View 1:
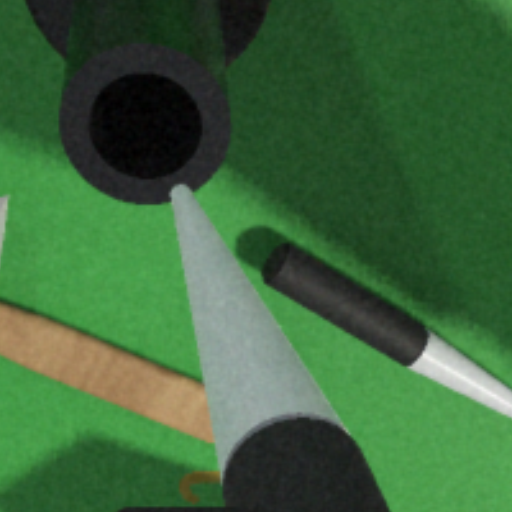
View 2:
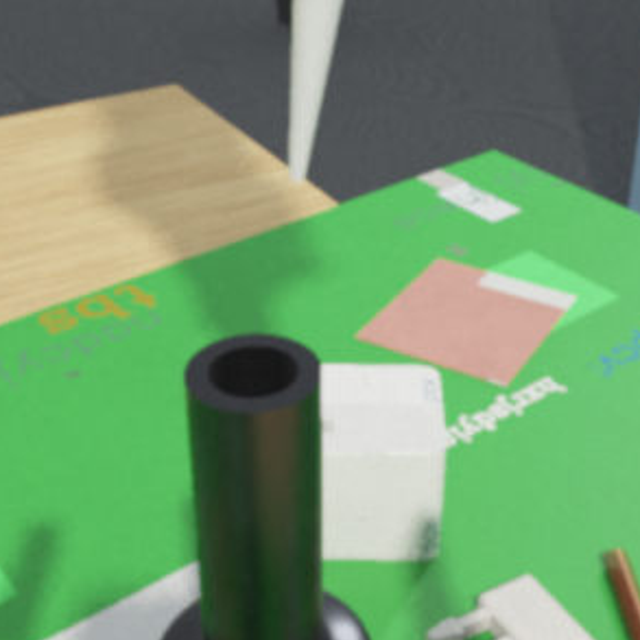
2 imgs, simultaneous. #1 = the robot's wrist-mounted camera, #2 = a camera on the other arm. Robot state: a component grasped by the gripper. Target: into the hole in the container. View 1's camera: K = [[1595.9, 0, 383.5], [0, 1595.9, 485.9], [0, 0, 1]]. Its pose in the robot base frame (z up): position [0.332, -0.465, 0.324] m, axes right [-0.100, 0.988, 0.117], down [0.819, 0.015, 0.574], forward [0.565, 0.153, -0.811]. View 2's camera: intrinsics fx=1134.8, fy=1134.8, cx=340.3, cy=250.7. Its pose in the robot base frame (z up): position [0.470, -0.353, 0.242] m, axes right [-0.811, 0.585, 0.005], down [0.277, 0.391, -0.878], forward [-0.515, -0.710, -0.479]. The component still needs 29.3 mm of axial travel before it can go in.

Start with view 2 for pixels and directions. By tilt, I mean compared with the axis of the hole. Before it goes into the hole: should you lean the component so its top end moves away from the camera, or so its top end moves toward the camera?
away
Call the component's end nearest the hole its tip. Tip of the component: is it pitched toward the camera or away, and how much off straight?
Away, 5°
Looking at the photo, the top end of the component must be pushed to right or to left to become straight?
left
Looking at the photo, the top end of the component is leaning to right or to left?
right
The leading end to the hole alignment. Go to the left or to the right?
left
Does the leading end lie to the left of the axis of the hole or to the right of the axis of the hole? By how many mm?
right, 6 mm
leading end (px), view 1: (180, 194)
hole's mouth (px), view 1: (145, 126)
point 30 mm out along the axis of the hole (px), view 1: (144, 247)
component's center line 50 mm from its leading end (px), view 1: (288, 465)
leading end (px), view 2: (296, 177)
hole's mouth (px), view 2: (253, 371)
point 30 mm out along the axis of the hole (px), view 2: (245, 173)
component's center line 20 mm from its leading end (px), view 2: (314, 28)
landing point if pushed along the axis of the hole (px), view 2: (299, 369)
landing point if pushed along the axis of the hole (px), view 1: (177, 81)
